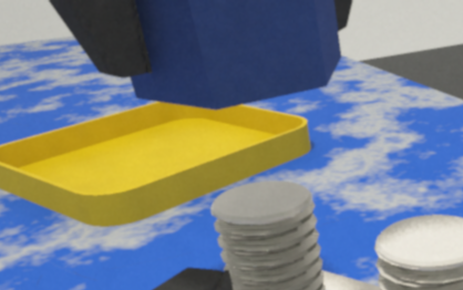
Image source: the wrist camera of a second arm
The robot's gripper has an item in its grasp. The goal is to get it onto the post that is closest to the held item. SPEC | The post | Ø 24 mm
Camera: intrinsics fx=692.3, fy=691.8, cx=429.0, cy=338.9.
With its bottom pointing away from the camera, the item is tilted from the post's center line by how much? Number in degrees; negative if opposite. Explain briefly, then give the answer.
If it were straight, the item would be seen about 78° from end-on
It's seen about 77° from end-on
Its top leans 78 - 77 = 1° towards the camera, so its bottom points away from the camera
Answer: 1

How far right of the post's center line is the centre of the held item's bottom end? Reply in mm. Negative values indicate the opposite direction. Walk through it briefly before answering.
Bottom at (244, 77), post at (261, 197)
Gap along the axis ≈ 26.8 mm
Pushed straight on, it lands at (266, 197)
Its miss has a component of 4.4 px right
Scale that way ≈ 4.4 px/mm
Offset = 4.4 / 4.4 = 1.0 mm
Answer: 1.0

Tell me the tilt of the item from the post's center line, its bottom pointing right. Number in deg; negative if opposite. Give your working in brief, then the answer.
Bottom at (244, 77)
10 mm back along its center line: (233, 26)
If it were straight, that would be at (235, 26)
The difference has a component of 2.0 px left
At about 5.06 px/mm, that's 2.0 / 5.06 = 0.4 mm
Its top leans asin(0.4 / 10) = 2° that way, so its bottom points right
Answer: 2
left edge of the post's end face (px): (213, 204)
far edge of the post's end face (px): (259, 181)
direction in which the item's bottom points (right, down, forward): [0.07, 0.81, 0.58]
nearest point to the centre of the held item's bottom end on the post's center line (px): (239, 77)
